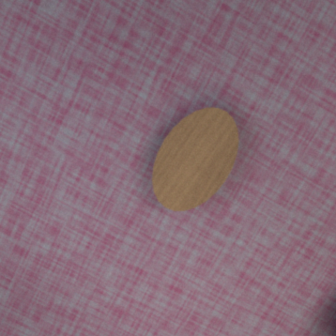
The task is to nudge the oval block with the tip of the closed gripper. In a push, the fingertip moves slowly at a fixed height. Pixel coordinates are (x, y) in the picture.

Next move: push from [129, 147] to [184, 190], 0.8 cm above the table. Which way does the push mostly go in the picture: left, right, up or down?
right

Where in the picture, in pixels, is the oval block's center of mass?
[195, 160]

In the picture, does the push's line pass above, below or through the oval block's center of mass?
Below it

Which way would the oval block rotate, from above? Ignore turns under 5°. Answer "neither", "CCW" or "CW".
CCW
